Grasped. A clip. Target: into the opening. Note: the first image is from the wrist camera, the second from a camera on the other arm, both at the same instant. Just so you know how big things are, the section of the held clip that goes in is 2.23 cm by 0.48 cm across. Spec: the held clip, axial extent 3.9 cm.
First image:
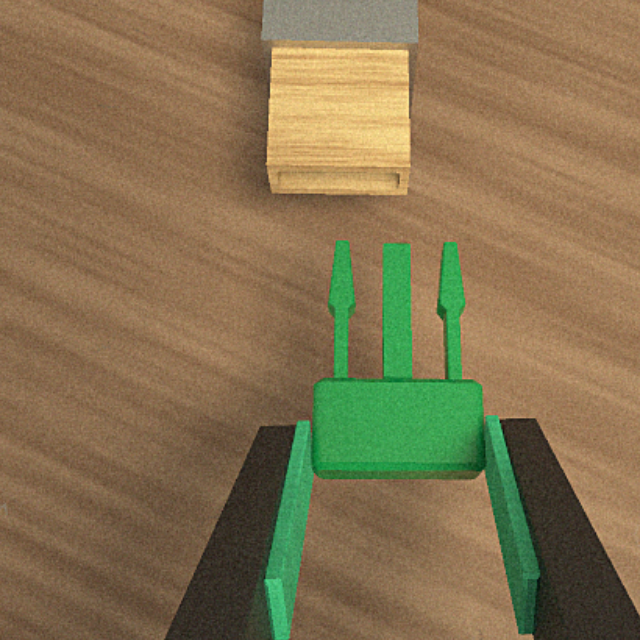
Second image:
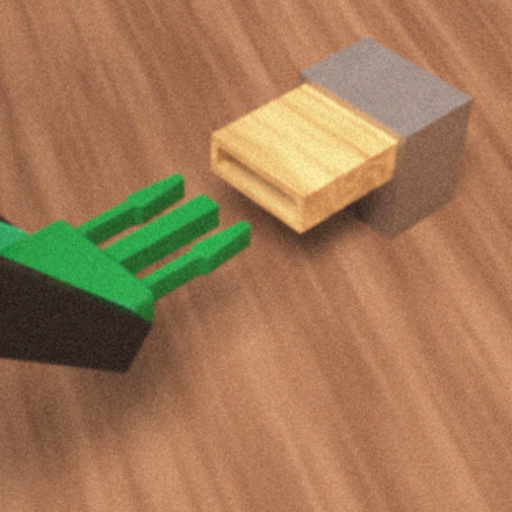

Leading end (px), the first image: (395, 248)
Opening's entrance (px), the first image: (338, 180)
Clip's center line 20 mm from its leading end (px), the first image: (397, 359)
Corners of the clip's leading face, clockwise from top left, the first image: (335, 240), (457, 242), (453, 257), (336, 255)
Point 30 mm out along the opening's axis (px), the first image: (336, 326)
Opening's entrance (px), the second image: (255, 183)
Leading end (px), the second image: (213, 208)
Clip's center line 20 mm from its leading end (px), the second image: (128, 256)
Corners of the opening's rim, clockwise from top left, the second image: (217, 145), (296, 200), (295, 222), (216, 167)
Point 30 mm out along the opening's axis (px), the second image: (140, 249)
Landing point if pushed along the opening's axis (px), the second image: (293, 162)
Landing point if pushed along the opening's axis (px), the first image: (394, 144)

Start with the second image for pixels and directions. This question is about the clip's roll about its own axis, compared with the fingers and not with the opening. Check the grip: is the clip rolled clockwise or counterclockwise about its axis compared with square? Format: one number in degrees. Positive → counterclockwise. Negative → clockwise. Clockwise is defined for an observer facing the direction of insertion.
-4

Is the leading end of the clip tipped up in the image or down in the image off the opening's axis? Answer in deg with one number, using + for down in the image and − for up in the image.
0

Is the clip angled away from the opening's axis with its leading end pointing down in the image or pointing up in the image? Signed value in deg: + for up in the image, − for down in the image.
0

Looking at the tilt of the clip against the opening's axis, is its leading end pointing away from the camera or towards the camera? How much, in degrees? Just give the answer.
0 degrees

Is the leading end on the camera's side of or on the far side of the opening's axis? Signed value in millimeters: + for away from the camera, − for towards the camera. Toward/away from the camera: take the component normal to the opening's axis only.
-15

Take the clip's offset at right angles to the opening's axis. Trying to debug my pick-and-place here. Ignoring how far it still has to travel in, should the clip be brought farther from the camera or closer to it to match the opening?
Farther

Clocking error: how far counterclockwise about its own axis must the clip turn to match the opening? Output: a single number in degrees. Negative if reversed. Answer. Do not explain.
0

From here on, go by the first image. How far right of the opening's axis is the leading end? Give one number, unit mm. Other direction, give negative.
10
